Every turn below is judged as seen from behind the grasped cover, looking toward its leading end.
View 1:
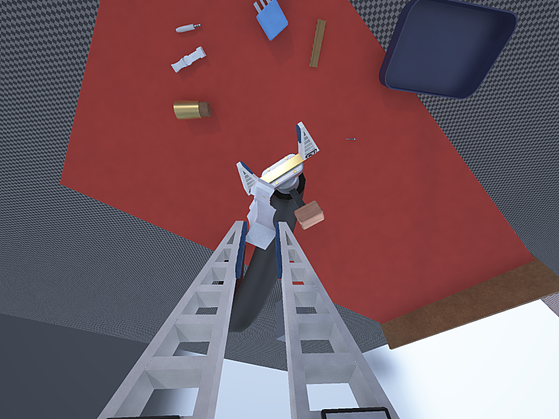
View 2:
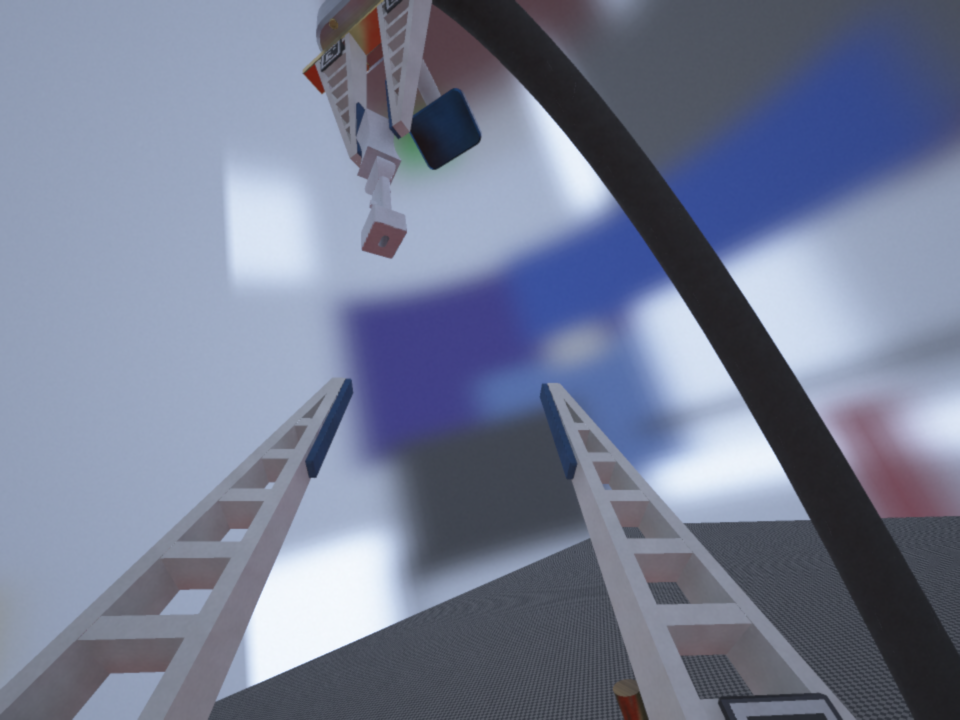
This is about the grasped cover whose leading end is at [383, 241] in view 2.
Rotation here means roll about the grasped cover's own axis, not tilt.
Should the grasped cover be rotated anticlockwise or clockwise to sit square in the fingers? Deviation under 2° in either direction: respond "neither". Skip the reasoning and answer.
Anticlockwise
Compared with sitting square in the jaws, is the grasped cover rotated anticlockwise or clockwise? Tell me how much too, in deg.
28° clockwise
